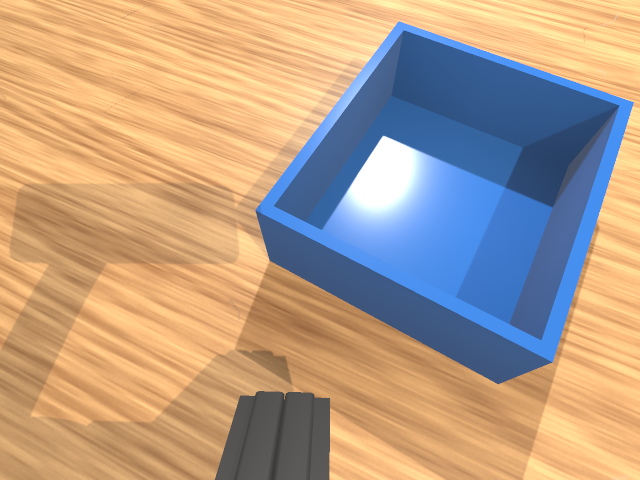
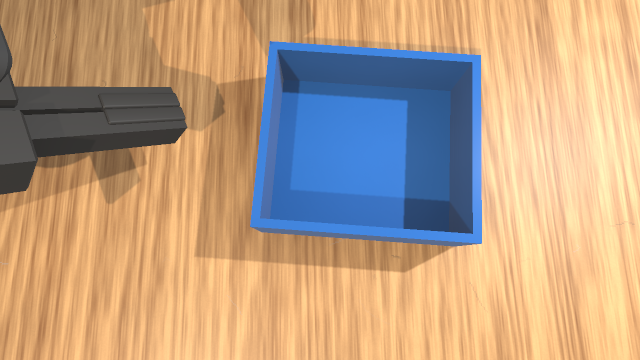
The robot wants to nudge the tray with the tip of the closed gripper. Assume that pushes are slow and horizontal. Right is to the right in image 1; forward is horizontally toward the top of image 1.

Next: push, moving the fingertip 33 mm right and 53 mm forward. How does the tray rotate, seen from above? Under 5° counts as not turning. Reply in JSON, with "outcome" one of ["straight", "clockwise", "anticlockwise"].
{"outcome": "straight"}

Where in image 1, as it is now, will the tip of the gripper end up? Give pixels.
(396, 235)
